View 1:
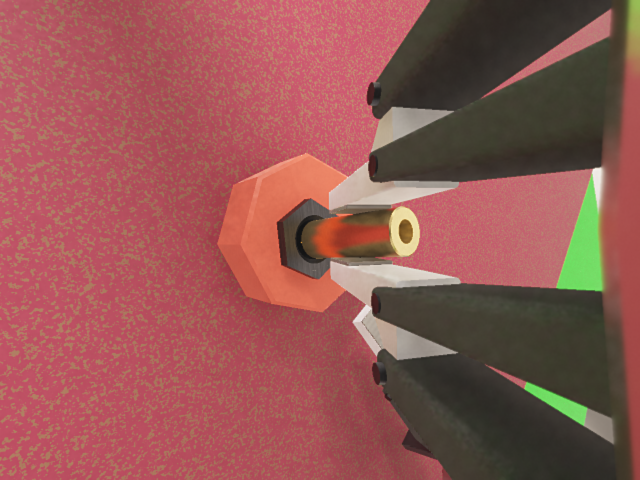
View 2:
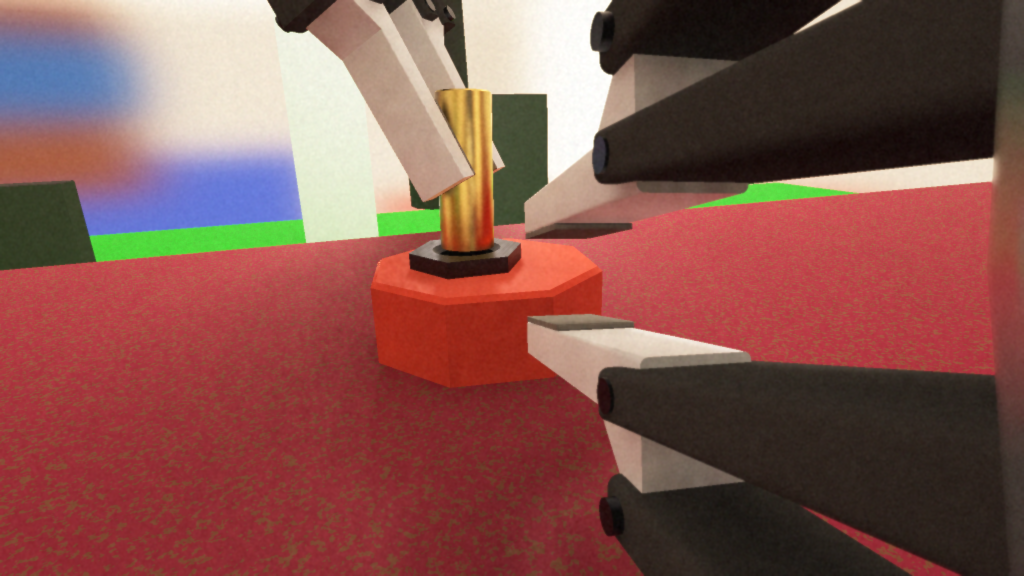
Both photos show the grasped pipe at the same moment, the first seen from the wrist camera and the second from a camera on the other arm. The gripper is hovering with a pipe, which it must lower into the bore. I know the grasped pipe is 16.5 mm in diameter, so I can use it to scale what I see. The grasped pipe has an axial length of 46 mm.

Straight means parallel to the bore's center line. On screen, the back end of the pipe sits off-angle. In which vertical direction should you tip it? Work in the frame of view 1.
Down
